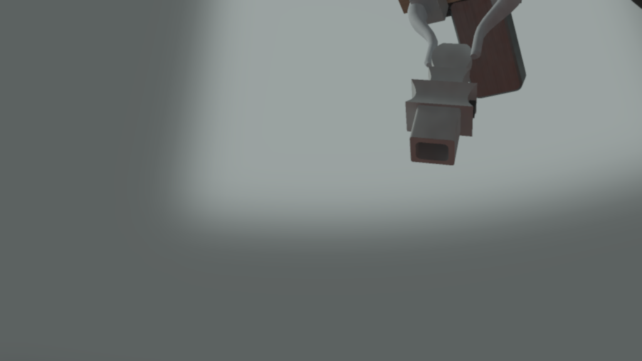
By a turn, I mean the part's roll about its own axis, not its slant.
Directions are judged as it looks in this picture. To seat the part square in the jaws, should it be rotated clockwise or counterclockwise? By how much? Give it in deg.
17.9° counterclockwise

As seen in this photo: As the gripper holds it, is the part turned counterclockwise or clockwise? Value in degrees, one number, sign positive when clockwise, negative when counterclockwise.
17.9
